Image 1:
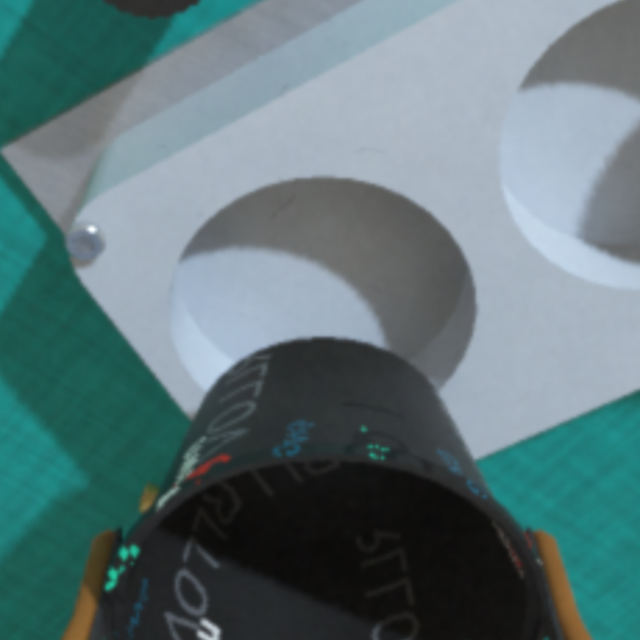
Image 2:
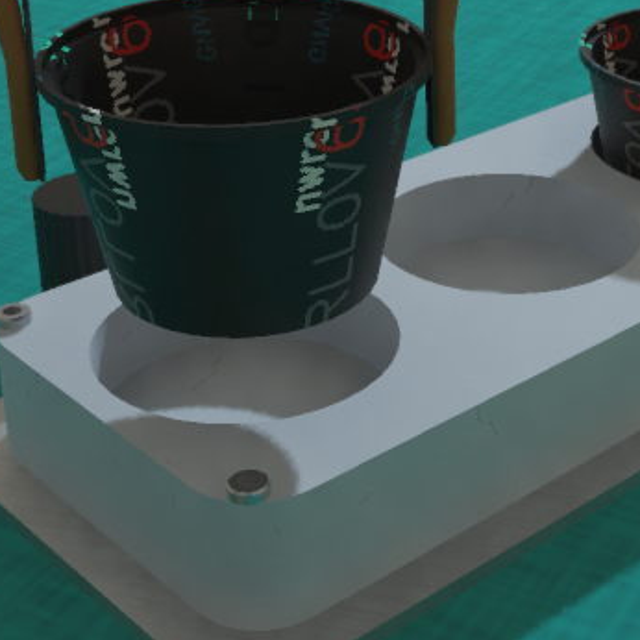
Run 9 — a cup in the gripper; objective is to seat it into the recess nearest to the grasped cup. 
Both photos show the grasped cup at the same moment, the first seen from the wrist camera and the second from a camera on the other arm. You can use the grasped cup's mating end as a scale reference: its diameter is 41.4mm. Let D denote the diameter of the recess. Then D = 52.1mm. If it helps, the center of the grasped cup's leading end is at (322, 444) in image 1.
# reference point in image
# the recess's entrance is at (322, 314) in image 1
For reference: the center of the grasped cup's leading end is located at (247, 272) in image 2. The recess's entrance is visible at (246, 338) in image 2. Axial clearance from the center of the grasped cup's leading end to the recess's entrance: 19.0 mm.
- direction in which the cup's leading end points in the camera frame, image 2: [-0.01, 0.92, 0.40]
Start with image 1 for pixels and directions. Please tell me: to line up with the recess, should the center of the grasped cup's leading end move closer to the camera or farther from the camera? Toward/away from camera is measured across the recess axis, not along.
closer
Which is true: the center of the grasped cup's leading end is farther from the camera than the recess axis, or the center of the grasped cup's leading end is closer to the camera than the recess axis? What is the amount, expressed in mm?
12 mm farther
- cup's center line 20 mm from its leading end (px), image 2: (241, 156)
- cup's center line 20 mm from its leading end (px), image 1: (323, 534)
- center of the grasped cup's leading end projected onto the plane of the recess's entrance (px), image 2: (253, 375)
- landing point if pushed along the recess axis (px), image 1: (320, 373)
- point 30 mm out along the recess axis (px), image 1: (324, 428)
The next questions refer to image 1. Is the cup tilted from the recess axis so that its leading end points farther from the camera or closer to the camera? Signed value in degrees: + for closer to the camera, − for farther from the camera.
0.0
